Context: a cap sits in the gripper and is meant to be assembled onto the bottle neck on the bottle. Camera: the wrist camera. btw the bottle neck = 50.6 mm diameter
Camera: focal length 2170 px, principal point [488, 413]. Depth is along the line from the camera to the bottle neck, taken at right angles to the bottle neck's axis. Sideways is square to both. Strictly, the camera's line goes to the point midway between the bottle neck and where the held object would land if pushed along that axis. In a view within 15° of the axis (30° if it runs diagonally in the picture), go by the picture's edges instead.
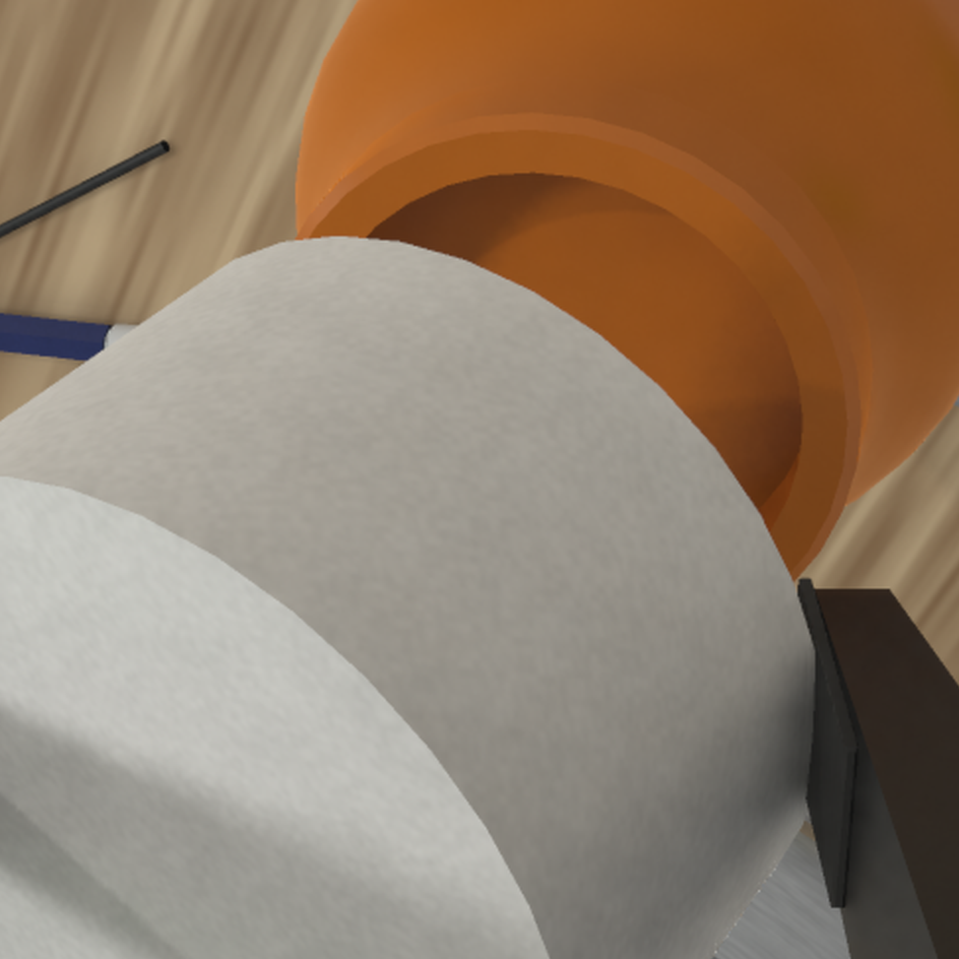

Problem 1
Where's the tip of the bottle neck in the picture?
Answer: [550, 408]
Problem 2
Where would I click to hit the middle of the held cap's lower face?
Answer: [451, 604]
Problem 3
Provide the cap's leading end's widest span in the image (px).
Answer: 816
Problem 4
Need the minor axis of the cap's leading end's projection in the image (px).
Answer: 535
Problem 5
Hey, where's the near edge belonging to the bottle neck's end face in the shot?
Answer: [672, 165]
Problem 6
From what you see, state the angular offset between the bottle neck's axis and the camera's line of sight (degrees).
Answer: 31
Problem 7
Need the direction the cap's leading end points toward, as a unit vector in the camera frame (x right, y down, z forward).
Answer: [0.53, -0.47, 0.70]
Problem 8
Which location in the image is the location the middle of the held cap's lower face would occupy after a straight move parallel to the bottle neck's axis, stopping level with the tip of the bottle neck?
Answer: [559, 389]
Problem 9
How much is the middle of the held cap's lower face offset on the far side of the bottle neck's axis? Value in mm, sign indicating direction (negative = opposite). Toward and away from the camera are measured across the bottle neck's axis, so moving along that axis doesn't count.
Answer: -2.0
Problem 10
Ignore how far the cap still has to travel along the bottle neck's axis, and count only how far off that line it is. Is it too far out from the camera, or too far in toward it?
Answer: Too far in toward the camera, 2.0 mm.
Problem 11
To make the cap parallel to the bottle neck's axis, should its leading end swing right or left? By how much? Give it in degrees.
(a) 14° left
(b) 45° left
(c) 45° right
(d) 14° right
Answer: a
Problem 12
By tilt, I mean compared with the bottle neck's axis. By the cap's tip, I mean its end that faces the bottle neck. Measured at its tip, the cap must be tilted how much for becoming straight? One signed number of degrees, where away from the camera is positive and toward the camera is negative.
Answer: +11°
